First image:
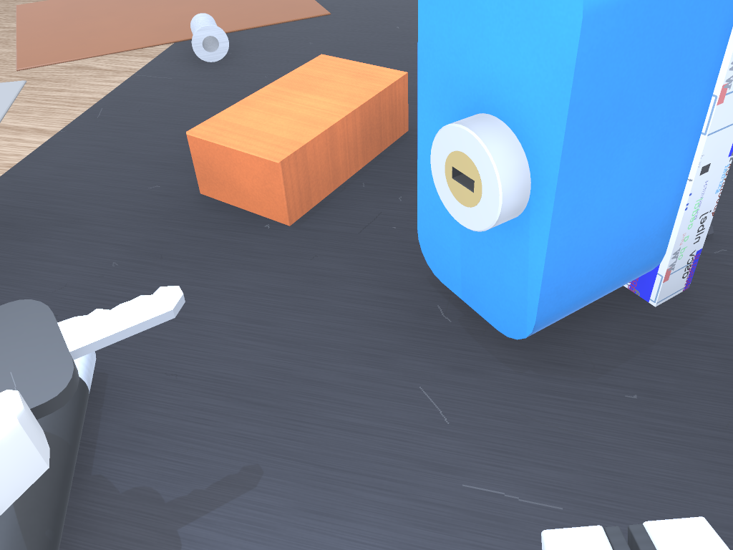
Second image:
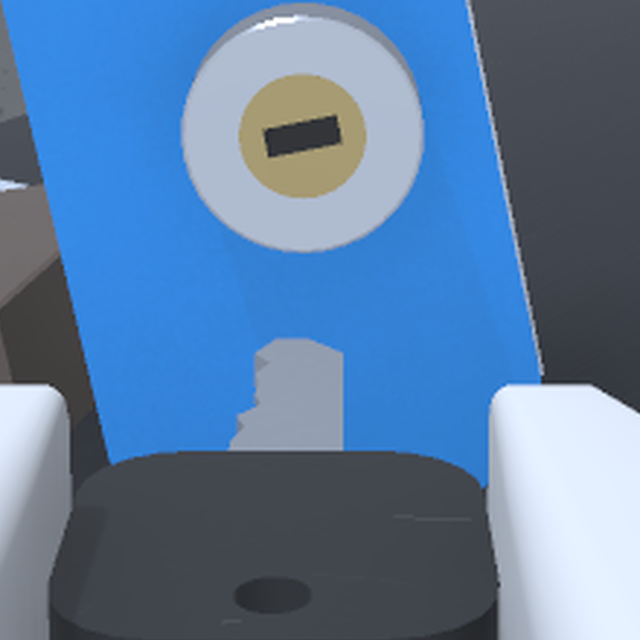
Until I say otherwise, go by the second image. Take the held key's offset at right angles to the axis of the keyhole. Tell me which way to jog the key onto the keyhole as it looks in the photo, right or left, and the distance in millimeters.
Left, 0.8 millimeters
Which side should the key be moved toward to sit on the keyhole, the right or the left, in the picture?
left
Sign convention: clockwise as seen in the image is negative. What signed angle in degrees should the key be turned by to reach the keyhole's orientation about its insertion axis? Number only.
12
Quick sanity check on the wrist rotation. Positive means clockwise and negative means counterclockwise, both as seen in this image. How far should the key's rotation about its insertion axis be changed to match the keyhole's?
-12°
